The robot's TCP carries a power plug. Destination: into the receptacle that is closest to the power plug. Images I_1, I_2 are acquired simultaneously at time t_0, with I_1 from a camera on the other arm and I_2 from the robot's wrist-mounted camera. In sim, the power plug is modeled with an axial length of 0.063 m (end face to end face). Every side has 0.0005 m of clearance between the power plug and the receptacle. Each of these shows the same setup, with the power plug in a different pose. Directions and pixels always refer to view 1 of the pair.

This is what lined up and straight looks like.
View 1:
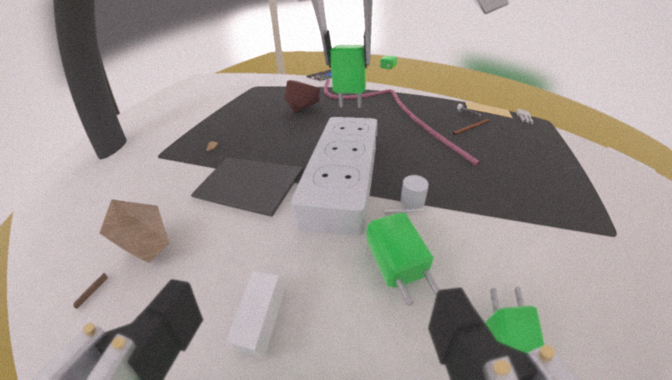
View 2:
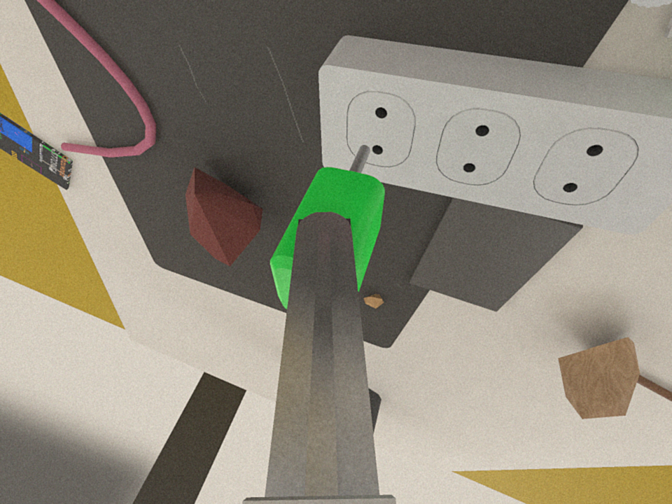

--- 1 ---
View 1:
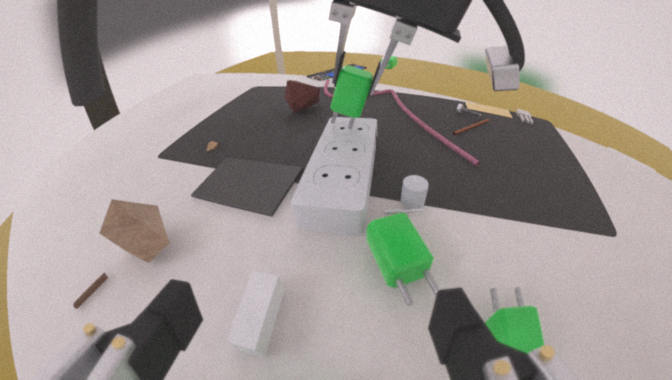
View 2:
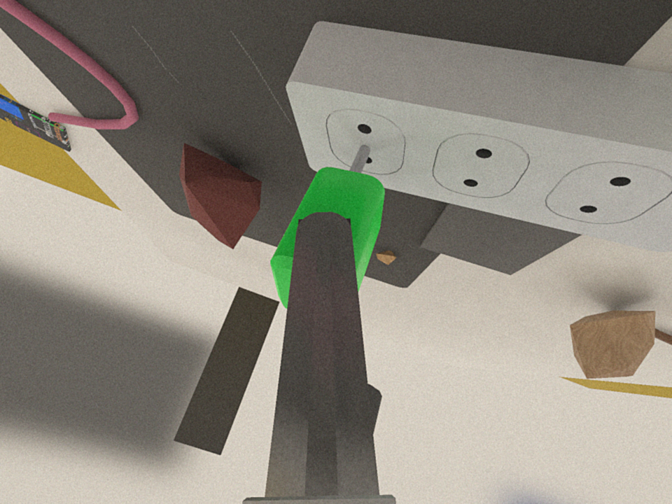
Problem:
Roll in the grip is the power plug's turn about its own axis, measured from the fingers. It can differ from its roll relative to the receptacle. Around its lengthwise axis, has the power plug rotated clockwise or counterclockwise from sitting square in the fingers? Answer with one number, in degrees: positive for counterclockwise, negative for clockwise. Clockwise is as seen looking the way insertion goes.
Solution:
0.0
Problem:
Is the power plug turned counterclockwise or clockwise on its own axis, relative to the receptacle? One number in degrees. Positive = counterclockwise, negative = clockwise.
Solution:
0.0
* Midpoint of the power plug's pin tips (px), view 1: (341,125)
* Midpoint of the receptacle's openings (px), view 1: (351,128)
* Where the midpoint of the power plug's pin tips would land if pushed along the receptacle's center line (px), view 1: (341,128)
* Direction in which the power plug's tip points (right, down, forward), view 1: [-0.25, 0.69, 0.68]
